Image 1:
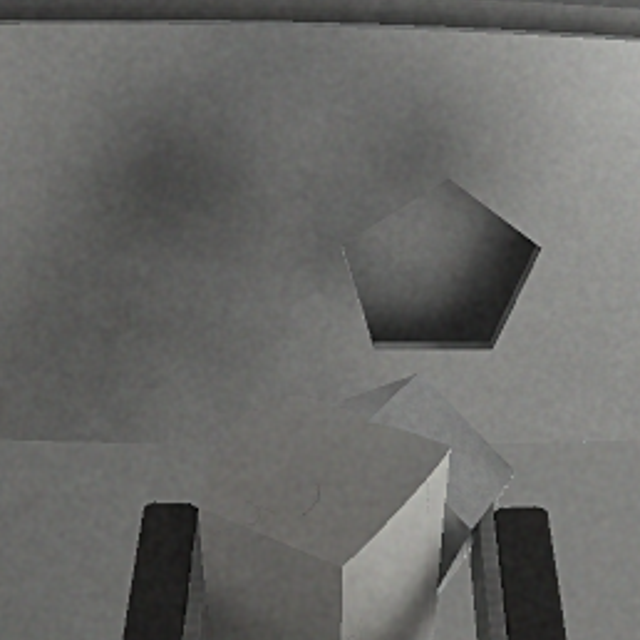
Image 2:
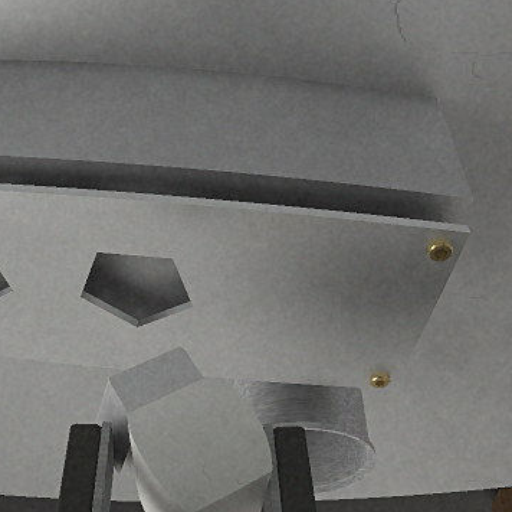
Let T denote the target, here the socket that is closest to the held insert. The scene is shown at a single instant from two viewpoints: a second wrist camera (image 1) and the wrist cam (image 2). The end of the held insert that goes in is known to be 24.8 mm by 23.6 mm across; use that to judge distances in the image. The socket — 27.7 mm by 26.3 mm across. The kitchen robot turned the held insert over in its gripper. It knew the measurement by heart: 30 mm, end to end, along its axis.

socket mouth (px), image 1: (440, 276)
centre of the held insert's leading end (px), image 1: (416, 463)
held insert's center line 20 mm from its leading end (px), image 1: (326, 562)
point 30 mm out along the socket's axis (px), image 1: (474, 396)
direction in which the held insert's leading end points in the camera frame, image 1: [0.47, -0.37, 0.80]
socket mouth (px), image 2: (135, 289)
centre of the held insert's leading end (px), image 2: (146, 390)
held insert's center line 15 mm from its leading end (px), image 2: (184, 450)
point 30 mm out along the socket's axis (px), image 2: (117, 398)
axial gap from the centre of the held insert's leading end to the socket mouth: 32.2 mm
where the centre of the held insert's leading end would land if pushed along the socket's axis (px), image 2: (163, 270)
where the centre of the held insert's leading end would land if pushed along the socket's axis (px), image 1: (390, 325)
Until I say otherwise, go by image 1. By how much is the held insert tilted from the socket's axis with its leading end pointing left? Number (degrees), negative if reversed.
-33
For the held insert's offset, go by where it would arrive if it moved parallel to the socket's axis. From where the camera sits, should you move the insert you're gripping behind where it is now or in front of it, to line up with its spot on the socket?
In front
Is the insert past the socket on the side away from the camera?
Yes
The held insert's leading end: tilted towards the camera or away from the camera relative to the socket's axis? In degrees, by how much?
9° away
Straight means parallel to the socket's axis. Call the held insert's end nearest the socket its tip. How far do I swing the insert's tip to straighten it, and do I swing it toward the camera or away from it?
9°, toward the camera
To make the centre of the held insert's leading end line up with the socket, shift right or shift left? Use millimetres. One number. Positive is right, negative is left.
8.3
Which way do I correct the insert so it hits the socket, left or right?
right
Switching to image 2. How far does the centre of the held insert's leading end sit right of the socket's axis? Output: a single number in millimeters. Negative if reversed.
5.6
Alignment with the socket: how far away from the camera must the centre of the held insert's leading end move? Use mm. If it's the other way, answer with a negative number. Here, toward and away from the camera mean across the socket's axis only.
8.4
